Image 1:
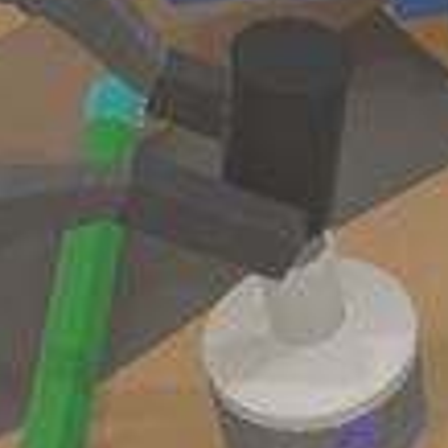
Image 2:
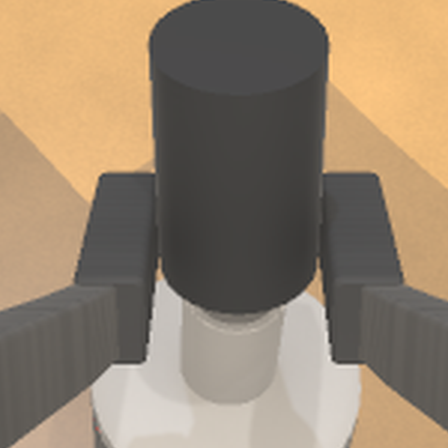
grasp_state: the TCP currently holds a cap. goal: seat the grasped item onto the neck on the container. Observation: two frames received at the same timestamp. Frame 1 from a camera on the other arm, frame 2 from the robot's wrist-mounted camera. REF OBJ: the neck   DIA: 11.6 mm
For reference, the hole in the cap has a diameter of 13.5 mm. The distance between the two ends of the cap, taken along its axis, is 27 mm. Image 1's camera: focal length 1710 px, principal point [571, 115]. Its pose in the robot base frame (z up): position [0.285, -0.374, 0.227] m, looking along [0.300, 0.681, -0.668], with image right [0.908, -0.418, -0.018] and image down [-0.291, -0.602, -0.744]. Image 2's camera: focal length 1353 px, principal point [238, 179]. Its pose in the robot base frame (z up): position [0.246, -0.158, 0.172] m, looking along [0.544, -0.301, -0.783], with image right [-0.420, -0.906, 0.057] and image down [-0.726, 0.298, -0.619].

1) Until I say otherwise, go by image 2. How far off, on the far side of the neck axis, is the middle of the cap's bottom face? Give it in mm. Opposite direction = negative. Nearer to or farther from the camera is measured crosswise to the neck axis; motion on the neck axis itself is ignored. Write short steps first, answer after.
Image 2: bottom at [238, 259], neck at [235, 287]
Image 1: bottom at [276, 206], neck at [294, 244]
Let g be the gap along the axis, d the offset away from image 2's camera, and s the offset to the right in image 2
s ≈ 0.0 mm
In image 2 it looks 3.0 mm out along the axis: 0.56 g + 0.83 d = 3.0
In image 1 it looks 5.7 mm out along the axis: 0.7 g - 0.23 d - 0.67 s = 5.7
Solving: g = 7.6 mm, d = -1.5 mm
Answer: -1.5

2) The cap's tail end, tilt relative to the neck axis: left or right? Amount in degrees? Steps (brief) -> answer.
Bottom at [238, 259]
20 mm back along its center line: [238, 106]
If it were straight, that would be at [251, 136]
The difference has a component of 15.2 px left
At about 10.62 px/mm, that's 15.2 / 10.62 = 1.4 mm
Its tail end leans asin(1.4 / 20) = 4° that way, so its bottom points right
Answer: Left, 4°

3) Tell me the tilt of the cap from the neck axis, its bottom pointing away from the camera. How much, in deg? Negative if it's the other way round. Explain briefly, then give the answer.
If it were straight, the cap would be seen about 35° from end-on
It's seen about 47° from end-on
Its tail end leans 47 - 35 = 12° farther from the camera, so its bottom points closer to the camera
Answer: -12
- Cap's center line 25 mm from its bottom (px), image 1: [291, 69]
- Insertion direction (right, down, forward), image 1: [0.02, 0.74, 0.67]
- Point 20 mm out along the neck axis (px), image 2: [246, 174]
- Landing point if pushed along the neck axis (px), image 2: [234, 299]
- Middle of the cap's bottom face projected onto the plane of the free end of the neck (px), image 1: [283, 243]

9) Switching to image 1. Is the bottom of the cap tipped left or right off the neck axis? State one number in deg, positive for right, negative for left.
-12

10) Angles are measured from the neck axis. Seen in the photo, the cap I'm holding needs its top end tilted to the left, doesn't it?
Yes
